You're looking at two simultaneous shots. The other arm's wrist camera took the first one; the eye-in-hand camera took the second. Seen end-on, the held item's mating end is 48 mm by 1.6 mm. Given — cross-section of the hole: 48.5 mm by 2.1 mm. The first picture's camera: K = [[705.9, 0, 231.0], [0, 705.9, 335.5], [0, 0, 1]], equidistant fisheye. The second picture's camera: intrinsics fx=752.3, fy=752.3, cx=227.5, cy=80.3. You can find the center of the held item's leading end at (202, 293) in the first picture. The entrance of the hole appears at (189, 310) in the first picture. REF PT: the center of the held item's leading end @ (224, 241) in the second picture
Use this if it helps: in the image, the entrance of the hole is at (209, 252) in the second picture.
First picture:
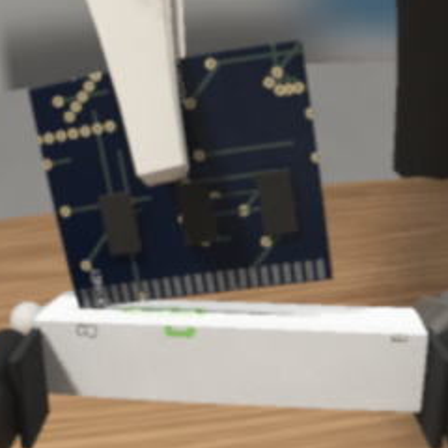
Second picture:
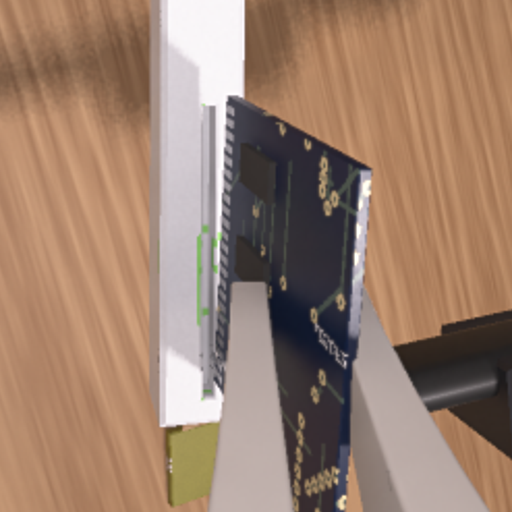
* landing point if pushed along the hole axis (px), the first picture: (202, 313)
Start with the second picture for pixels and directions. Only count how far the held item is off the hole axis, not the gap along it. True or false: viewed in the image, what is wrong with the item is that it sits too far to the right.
True
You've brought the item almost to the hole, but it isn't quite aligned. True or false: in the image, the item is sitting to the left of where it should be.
False
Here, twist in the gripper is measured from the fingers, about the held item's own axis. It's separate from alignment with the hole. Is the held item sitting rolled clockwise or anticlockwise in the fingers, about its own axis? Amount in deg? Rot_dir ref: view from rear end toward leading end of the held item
clockwise, 3 degrees
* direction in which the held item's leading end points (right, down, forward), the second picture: [-0.33, -0.17, 0.93]
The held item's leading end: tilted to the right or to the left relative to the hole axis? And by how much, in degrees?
left, 7 degrees
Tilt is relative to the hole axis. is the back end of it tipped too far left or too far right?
right
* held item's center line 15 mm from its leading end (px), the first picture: (187, 214)
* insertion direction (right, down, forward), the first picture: [-0.01, 0.95, 0.30]
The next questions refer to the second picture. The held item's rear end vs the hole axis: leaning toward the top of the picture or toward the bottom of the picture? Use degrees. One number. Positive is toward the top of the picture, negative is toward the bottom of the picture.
-9
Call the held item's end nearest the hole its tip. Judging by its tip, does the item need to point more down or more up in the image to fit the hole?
down
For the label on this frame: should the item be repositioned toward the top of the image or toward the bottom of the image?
Bottom
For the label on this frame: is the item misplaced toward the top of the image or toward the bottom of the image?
Top
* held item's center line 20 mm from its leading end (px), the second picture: (271, 294)
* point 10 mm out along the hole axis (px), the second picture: (221, 267)
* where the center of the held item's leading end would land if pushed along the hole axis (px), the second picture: (219, 236)
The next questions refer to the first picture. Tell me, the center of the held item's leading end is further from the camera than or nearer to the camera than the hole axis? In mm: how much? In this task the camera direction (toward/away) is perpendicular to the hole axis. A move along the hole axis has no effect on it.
nearer, 2.1 mm
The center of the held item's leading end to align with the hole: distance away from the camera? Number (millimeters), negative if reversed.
2.1
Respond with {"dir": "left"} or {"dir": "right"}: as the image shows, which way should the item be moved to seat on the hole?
{"dir": "left"}
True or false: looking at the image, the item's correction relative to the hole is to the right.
False
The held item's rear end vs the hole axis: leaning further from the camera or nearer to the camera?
nearer
